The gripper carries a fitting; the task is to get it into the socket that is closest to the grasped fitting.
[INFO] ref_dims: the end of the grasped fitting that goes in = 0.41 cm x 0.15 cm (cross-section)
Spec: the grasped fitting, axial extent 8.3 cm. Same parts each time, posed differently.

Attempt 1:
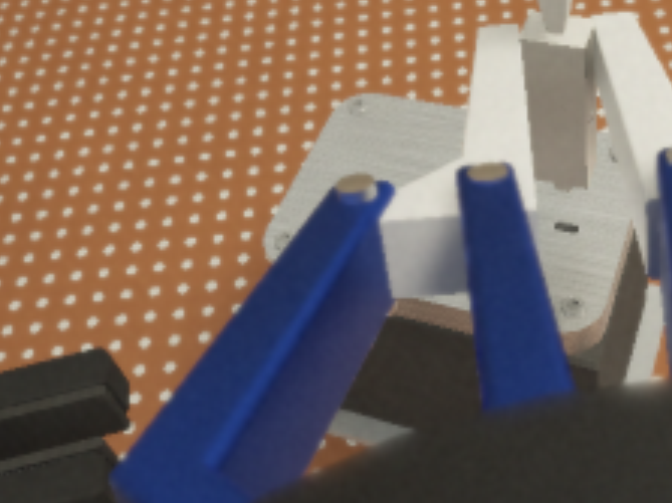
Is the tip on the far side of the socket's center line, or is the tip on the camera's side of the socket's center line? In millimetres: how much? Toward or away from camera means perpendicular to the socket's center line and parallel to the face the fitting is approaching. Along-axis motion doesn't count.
0 mm
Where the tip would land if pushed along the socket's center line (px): (565, 227)
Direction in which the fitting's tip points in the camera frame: [0.14, 0.65, 0.74]

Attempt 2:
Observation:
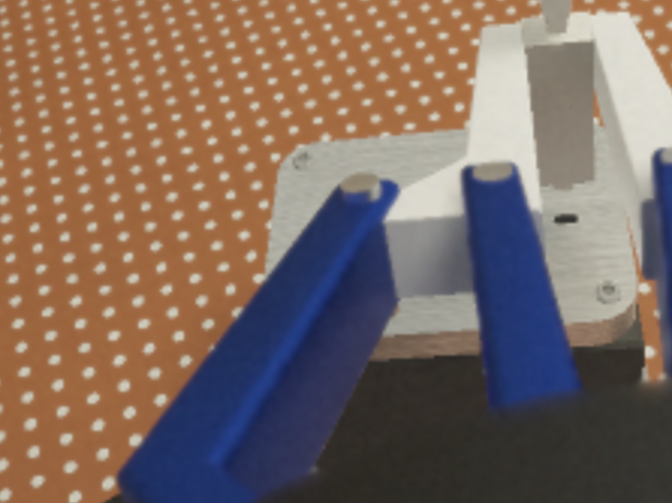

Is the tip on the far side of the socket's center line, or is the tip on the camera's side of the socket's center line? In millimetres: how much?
0 mm
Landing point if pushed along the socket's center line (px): (565, 218)
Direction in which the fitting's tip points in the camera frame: [0.14, 0.65, 0.74]

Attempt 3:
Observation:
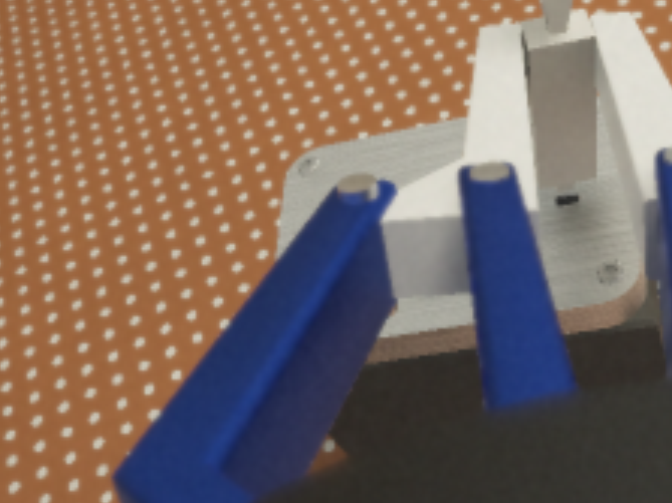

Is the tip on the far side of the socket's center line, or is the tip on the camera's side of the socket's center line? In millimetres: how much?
1 mm to the far side
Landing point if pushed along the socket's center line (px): (566, 195)
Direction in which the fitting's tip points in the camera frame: [0.14, 0.65, 0.74]

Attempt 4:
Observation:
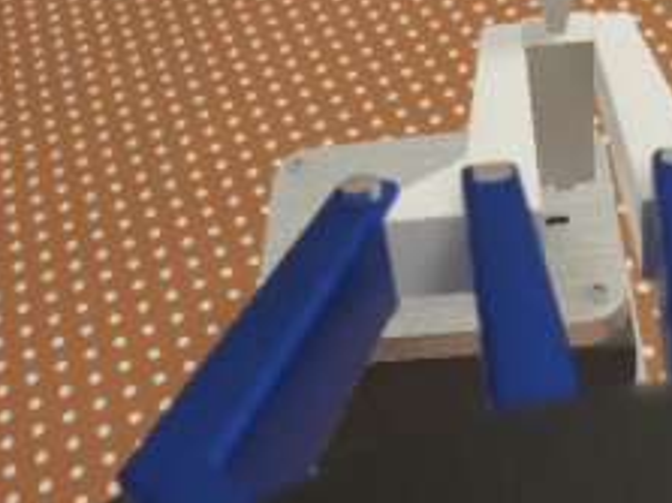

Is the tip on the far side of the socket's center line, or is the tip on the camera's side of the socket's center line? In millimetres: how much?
1 mm to the camera's side
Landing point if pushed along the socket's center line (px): (567, 221)
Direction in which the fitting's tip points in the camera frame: [0.14, 0.65, 0.74]

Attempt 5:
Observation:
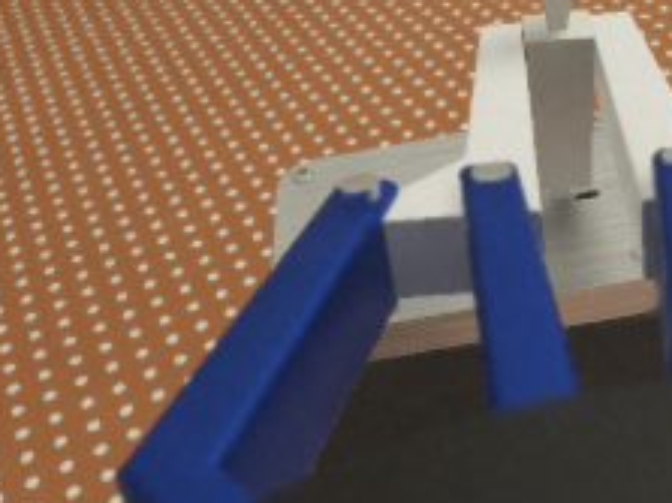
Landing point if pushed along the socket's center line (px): (561, 197)
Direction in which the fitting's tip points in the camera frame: [0.12, 0.70, 0.71]

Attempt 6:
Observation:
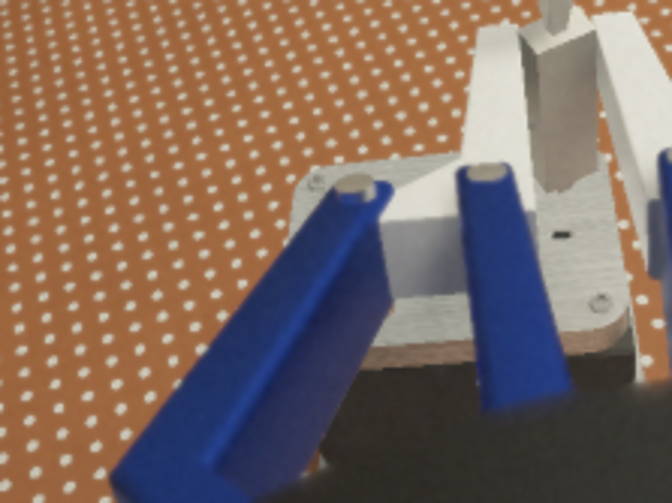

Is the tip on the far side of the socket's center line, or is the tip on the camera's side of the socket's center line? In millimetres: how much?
6 mm to the camera's side
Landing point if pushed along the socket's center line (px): (569, 258)
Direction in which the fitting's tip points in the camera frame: [0.14, 0.65, 0.74]

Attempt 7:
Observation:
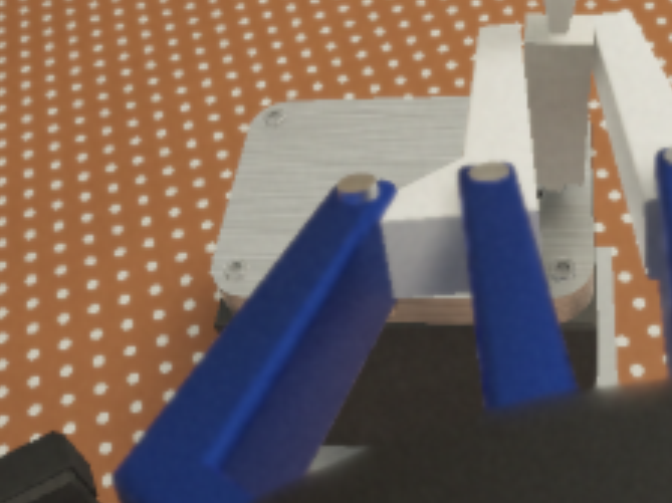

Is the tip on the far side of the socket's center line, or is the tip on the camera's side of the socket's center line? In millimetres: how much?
0 mm
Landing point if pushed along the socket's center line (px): (554, 192)
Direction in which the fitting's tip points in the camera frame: [0.08, 0.66, 0.75]

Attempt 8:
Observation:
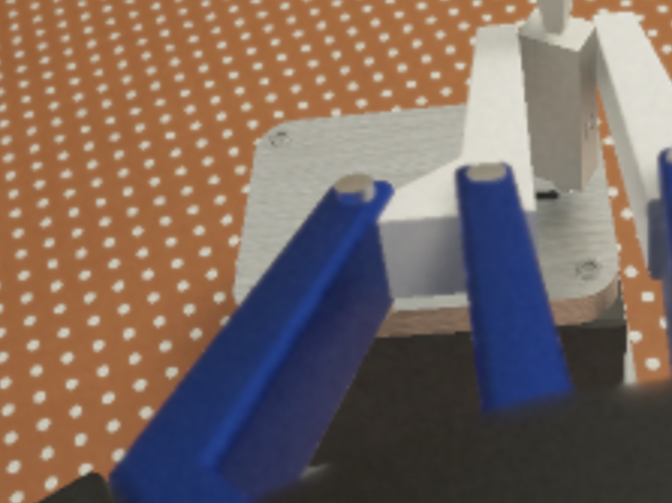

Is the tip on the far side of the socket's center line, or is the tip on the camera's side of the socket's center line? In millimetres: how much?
1 mm to the camera's side
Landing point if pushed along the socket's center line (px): (564, 197)
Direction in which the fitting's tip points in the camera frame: [0.14, 0.65, 0.74]
